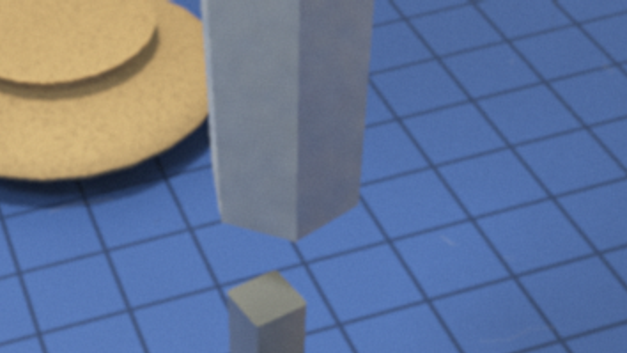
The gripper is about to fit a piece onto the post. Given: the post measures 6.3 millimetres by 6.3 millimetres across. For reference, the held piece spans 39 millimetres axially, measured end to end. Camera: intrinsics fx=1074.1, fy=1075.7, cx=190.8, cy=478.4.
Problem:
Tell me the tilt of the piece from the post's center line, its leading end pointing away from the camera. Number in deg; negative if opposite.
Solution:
3

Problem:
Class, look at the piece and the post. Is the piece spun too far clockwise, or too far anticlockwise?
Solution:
anticlockwise

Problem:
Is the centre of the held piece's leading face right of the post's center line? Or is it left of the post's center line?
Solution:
Right

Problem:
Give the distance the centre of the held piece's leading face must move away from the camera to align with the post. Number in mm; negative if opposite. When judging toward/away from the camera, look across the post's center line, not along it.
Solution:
-4

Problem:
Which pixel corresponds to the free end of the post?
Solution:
[266, 297]

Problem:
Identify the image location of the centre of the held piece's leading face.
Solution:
[284, 188]

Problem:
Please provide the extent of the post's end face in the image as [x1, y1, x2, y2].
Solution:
[225, 269, 308, 327]

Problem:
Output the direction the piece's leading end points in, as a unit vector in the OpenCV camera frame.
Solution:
[0.07, 0.55, 0.83]

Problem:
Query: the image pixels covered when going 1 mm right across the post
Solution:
9.4

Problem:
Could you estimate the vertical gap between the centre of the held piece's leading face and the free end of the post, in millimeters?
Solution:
11 mm

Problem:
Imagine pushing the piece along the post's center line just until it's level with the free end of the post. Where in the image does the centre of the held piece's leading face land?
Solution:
[283, 272]

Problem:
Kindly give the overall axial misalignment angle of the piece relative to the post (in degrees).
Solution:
3°

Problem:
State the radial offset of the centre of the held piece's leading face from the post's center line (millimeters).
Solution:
4 mm
